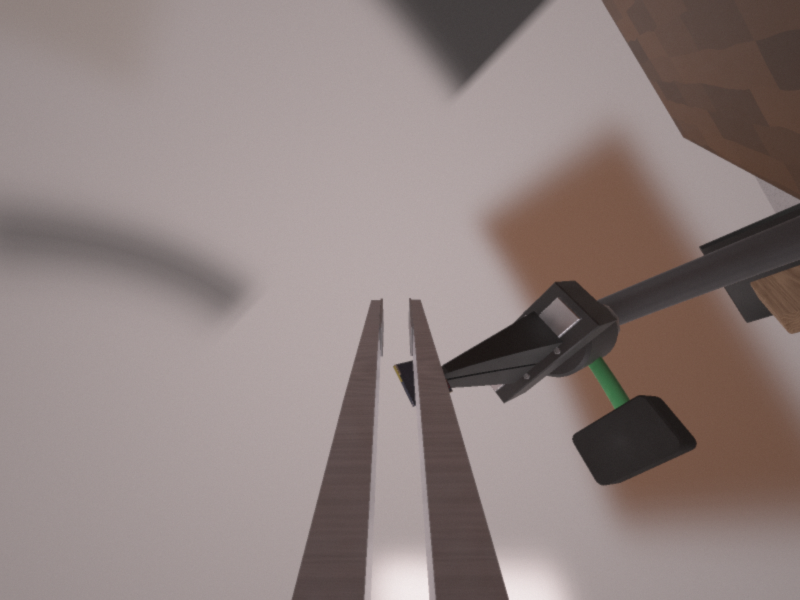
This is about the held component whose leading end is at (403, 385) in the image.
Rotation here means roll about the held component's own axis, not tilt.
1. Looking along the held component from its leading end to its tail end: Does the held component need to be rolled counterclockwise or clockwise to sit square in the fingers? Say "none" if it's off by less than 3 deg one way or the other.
counterclockwise
